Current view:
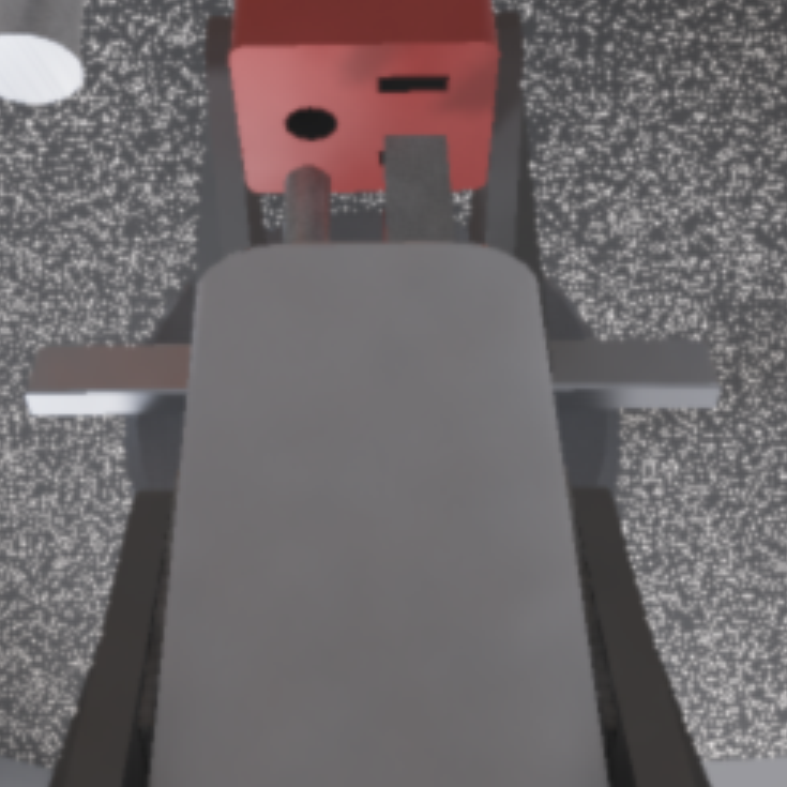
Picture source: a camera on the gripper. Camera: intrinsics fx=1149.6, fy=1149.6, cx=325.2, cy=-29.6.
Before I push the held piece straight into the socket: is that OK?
Yes. It's lined up and straight, so guide it straight in.
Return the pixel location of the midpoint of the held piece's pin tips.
(364, 175)
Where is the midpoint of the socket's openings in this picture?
(365, 123)
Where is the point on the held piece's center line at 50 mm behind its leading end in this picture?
(376, 737)
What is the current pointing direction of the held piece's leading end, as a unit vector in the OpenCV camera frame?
[0.01, -0.69, 0.72]
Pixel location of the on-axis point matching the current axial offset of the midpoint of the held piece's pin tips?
(366, 175)
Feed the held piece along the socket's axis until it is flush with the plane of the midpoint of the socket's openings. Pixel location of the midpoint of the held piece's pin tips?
(363, 123)
